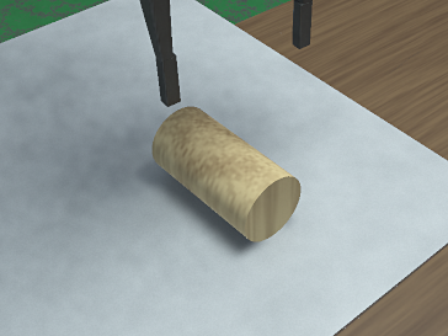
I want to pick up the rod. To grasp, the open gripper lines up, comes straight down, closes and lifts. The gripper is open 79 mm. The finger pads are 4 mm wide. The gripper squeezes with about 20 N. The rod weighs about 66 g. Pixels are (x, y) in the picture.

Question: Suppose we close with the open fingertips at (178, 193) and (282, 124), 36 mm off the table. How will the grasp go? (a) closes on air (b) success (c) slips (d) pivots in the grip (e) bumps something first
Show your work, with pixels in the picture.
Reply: Way in: clear.
The fingers overlap it by 5 mm from their tips.
They meet a corner or a slope.
That's too steep for friction to hold.
Answer: c
